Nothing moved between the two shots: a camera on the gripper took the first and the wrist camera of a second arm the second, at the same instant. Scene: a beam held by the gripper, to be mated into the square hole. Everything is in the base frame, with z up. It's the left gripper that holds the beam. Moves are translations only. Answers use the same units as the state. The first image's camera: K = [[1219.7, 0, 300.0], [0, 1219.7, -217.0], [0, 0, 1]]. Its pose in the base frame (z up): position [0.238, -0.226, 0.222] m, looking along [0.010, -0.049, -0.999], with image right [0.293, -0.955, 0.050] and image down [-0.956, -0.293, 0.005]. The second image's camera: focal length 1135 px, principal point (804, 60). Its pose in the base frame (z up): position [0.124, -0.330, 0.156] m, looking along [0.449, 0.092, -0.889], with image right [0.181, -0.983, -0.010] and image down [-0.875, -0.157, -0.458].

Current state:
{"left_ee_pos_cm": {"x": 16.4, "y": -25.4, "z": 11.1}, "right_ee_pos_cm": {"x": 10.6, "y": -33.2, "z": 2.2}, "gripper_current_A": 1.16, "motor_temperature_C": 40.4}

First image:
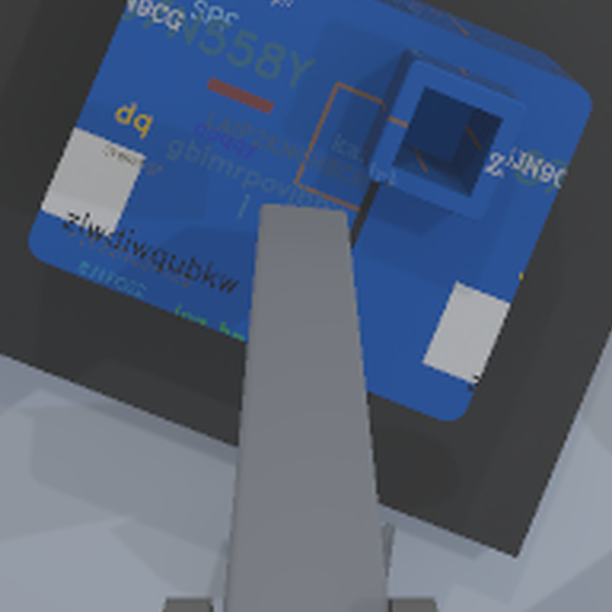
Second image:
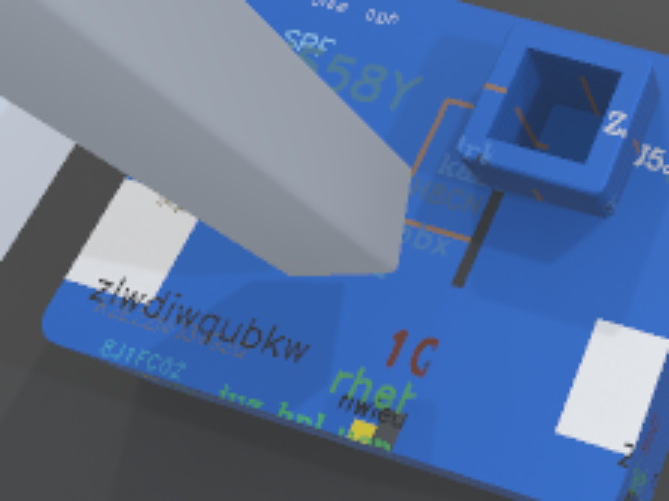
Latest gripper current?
1.16 A

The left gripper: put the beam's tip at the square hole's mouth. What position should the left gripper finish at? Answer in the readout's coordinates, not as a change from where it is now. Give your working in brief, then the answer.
Now at {"x": 16.4, "y": -25.4, "z": 11.1}
Move by {"x": 2.4, "y": -2.0, "z": -0.6}
x: 16.4 + 2.4 = 18.8
y: -25.4 - 2.0 = -27.4
z: 11.1 - 0.6 = 10.5
=> {"x": 18.8, "y": -27.4, "z": 10.5}
